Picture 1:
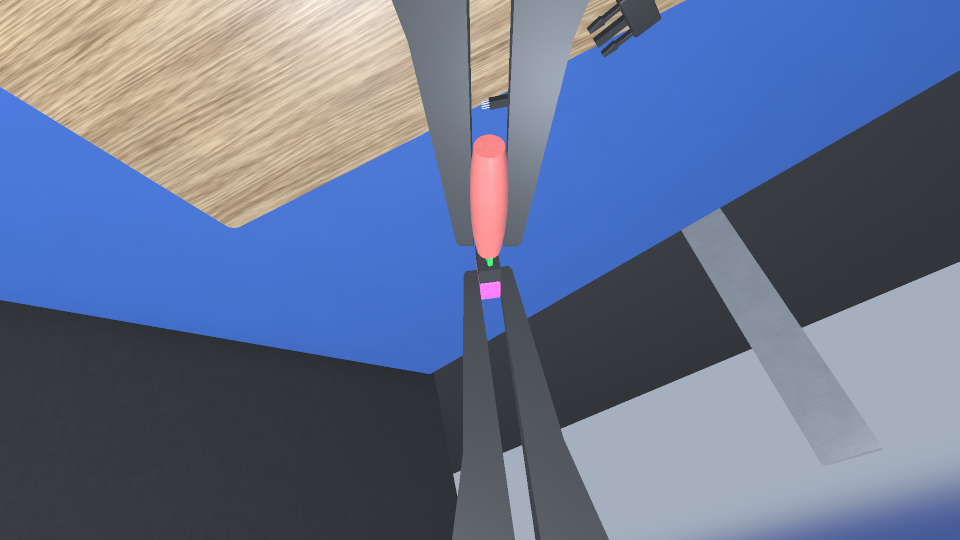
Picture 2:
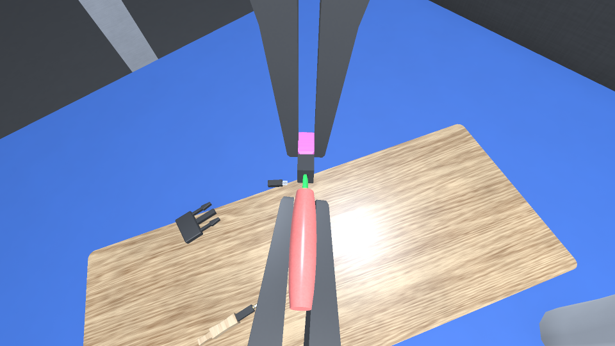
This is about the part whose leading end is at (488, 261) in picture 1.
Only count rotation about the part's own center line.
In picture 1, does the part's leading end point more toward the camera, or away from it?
away
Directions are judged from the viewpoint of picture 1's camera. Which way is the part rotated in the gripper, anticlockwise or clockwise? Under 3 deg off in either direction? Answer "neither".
anticlockwise
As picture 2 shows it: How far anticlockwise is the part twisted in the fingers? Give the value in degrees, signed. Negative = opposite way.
19
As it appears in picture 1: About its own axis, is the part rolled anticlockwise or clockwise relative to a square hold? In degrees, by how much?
19 deg anticlockwise
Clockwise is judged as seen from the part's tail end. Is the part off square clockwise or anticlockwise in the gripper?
anticlockwise
